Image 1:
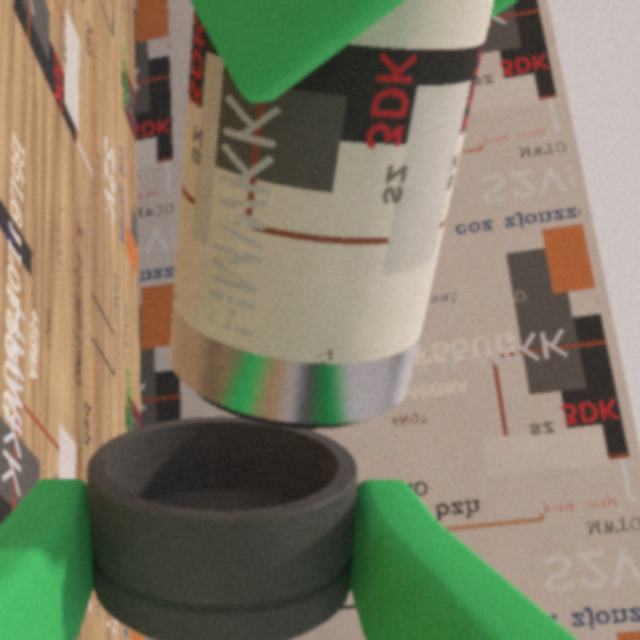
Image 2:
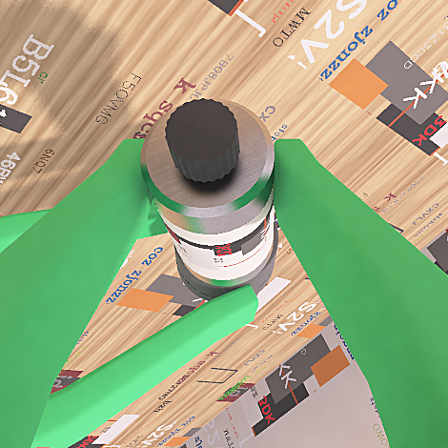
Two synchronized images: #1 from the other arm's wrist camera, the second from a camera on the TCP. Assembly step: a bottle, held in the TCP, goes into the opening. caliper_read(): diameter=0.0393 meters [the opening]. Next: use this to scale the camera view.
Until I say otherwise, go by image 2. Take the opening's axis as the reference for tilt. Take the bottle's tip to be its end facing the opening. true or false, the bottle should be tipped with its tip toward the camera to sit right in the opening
true
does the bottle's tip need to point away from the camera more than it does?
no
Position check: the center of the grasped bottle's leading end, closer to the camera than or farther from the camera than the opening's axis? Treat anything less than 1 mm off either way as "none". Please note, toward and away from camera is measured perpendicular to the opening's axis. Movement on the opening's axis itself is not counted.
closer
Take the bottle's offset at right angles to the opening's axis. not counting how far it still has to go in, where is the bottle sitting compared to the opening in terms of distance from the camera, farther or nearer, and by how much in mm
nearer, 11.6 mm
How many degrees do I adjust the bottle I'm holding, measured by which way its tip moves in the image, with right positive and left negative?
-5°
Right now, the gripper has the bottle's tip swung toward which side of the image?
Right
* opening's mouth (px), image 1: (222, 461)
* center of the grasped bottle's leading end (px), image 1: (287, 377)
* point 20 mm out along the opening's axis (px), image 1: (222, 345)
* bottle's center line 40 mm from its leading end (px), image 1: (326, 107)
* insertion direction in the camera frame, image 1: [0.00, 0.90, 0.44]
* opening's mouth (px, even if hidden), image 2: (225, 234)
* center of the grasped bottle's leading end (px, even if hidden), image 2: (225, 240)
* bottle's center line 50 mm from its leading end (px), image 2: (214, 188)
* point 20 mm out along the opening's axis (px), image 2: (226, 210)
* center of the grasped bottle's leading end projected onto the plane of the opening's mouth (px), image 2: (225, 258)
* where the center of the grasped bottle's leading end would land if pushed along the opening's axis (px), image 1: (284, 474)
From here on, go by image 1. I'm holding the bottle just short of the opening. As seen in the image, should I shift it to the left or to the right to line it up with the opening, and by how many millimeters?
To the left, 10.4 mm
